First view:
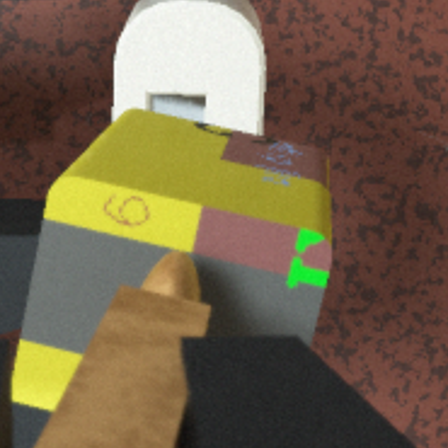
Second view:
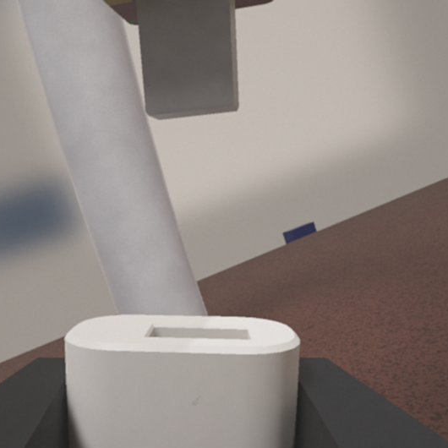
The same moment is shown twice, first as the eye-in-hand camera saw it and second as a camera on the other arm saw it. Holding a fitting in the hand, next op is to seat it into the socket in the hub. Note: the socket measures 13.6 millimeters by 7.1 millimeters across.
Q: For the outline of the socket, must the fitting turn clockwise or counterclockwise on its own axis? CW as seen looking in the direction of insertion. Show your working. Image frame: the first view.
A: Across its tip, its midline runs from (188, 200) to (236, 211)
Matched to the socket, that would run from (188, 204) to (237, 207)
So it's rolled about 10° clockwise
Answer: Counterclockwise

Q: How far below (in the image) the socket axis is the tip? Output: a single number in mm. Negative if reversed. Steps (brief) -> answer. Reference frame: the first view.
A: Tip at (212, 205), socket at (175, 148)
Gap along the axis ≈ 29.5 mm
Pushed straight in, it lands at (214, 138)
Its miss has a component of 11.0 px up in the image
Scale that way ≈ 7.67 px/mm
Offset = 11.0 / 7.67 = 1.4 mm
Answer: -1.4

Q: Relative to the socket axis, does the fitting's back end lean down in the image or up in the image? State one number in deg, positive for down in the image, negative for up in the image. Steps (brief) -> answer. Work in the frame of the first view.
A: Tip at (212, 205)
50 mm back along its center line: (157, 359)
If it were straight, that would be at (205, 413)
The difference has a component of 50.9 px up in the image
At about 13.25 px/mm, that's 50.9 / 13.25 = 3.8 mm
Its back end leans asin(3.8 / 50) = 4° that way, so its tip points down in the image
Answer: -4

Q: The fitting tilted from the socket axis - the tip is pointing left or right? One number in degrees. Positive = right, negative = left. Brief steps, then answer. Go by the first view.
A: Tip at (212, 205)
50 mm back along its center line: (157, 359)
If it were straight, that would be at (205, 413)
The difference has a component of 49.2 px left
At about 14.45 px/mm, that's 49.2 / 14.45 = 3.4 mm
Its back end leans asin(3.4 / 50) = 4° that way, so its tip points right
Answer: +4
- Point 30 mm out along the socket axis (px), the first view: (164, 218)
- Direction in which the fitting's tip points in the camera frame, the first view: [0.16, -0.20, 0.97]
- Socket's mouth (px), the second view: (199, 331)
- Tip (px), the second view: (193, 113)
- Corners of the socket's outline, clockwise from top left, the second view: (154, 324), (248, 326), (251, 339), (147, 336)
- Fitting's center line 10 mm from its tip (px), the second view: (188, 32)
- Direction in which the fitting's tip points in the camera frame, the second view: [0.07, 0.97, 0.24]
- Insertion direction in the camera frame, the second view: [-0.01, 0.98, 0.18]
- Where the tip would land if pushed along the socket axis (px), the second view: (191, 323)

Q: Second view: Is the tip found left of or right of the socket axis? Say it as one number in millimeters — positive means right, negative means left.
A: -1.3
